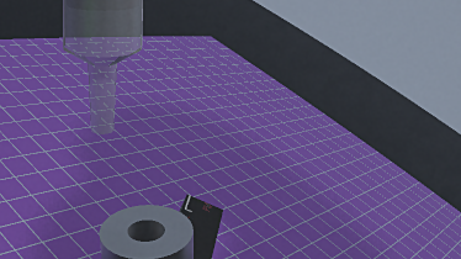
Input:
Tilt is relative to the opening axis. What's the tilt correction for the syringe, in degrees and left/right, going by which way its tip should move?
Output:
3.9° right

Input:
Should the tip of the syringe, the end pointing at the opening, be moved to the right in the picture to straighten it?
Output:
Yes

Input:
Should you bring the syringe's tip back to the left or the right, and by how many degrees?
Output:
The right, 3.9°

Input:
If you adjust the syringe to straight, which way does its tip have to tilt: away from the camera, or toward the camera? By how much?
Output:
Away from the camera, 5.2 degrees

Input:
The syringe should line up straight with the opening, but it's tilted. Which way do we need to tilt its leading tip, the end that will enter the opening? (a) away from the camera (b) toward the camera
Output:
a

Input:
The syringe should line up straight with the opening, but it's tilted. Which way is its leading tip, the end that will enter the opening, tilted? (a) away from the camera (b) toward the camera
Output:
b

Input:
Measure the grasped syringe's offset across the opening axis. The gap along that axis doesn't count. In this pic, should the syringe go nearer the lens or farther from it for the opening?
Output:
Nearer

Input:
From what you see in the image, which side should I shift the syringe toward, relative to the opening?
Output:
The right
